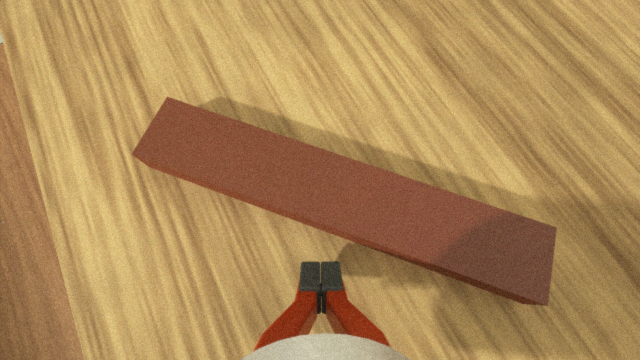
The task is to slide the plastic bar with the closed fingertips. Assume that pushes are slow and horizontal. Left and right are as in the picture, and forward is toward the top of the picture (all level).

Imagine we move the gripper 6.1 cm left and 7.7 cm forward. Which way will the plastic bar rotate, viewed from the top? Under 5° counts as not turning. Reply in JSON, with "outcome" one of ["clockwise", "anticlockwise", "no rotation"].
{"outcome": "clockwise"}

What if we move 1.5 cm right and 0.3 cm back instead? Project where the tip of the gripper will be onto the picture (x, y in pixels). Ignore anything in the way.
(355, 281)

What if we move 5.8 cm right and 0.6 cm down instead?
(447, 274)

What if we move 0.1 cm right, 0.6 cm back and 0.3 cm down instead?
(322, 287)

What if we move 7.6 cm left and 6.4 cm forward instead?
(170, 141)

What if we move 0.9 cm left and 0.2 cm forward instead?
(301, 267)

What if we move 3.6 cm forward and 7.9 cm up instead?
(322, 97)
